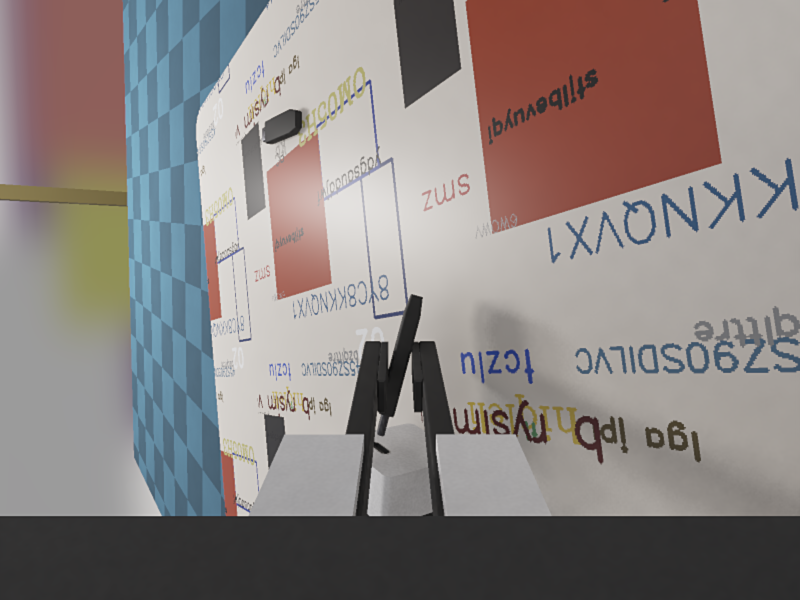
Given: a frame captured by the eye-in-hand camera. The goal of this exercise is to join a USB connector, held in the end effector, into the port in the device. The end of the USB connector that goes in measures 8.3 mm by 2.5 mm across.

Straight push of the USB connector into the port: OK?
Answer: No. Tilt the USB connector's rear end 11° left and 8° toward the camera, pivoting on its tip. Roll it 35° counterclockwise, as seen from its rear end. Then slide it straight in.

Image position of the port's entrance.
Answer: [379, 448]

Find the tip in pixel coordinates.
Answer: [380, 432]

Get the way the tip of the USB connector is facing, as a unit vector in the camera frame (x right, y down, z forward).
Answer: [-0.25, 0.97, 0.03]

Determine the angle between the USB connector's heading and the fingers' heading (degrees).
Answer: 101

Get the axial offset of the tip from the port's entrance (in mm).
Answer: 5.2

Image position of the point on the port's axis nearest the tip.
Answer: [380, 432]

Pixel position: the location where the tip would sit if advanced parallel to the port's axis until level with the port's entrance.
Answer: [379, 447]

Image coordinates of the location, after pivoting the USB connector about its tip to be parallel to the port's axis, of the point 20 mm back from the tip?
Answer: [384, 372]
